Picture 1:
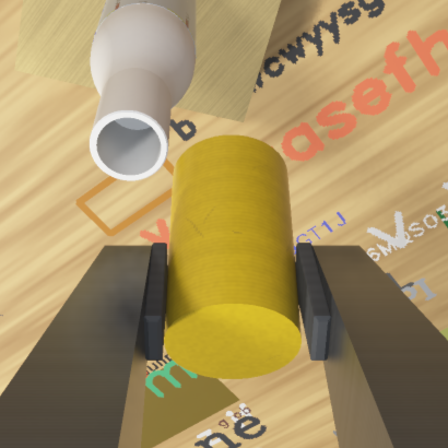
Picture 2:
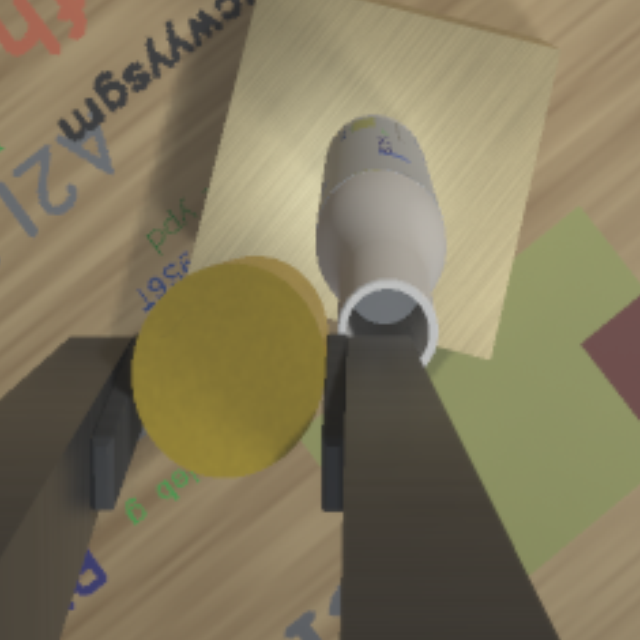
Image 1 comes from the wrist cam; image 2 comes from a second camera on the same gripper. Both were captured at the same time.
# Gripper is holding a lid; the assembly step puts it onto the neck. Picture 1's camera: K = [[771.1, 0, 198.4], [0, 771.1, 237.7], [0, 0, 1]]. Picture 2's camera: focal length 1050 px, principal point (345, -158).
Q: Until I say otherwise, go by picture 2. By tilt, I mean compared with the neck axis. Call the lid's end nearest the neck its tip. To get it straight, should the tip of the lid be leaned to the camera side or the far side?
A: Lean it 15° to the camera side.
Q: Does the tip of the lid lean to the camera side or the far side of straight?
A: It leans to the far side, by 15°.
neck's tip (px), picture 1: (128, 147)
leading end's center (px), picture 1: (230, 176)
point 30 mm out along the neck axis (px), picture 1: (111, 255)
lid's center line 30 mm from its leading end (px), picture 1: (232, 341)
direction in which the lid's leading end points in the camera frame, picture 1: [0.02, -0.76, 0.65]
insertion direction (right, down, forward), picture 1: [0.00, -0.56, 0.83]
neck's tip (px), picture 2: (387, 331)
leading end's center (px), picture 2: (254, 335)
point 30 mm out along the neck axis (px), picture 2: (397, 451)
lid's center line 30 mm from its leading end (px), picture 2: (229, 366)
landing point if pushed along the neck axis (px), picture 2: (258, 316)
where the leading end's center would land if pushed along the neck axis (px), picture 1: (228, 157)
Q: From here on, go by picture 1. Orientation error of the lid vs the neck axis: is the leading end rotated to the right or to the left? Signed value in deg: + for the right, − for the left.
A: 0
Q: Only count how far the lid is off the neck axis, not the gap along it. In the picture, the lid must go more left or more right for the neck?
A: More left
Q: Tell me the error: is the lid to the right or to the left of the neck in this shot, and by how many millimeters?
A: To the right, 16.1 millimeters
